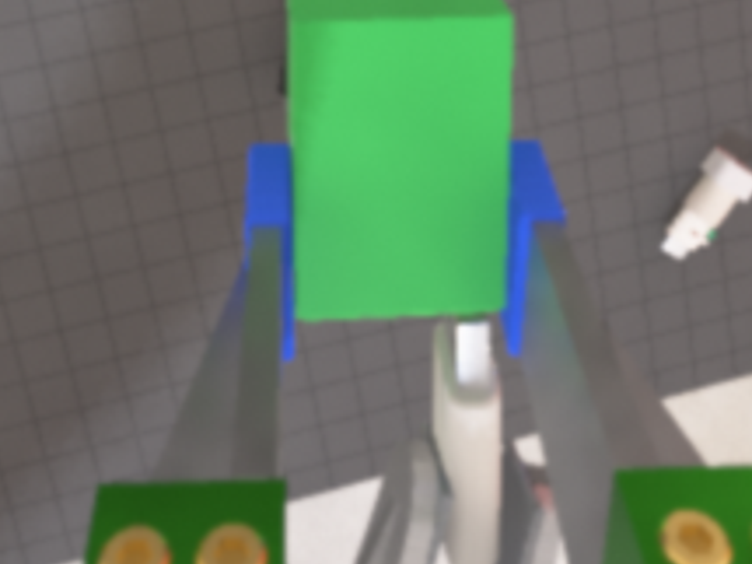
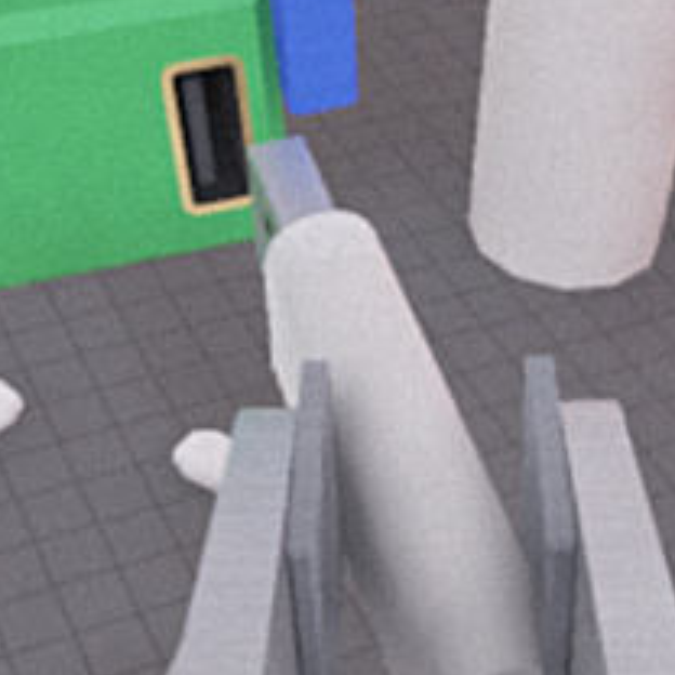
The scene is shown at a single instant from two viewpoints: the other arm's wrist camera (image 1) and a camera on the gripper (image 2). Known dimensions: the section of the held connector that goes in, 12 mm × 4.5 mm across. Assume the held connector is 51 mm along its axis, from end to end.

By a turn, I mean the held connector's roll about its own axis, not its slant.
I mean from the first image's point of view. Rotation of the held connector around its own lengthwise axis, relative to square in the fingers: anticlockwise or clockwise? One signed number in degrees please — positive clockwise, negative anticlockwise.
-2
